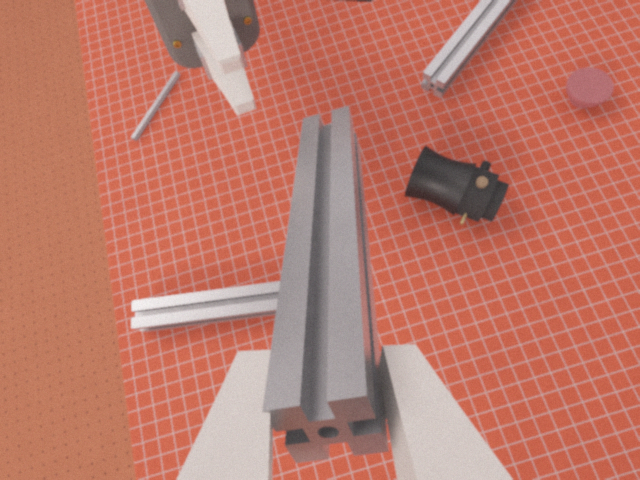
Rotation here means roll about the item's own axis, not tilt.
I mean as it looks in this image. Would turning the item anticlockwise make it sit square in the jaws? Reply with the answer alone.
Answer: no
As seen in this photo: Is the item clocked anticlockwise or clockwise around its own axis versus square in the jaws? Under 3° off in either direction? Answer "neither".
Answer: anticlockwise
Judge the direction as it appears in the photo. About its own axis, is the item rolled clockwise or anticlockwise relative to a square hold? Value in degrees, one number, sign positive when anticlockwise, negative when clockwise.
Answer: 17.8
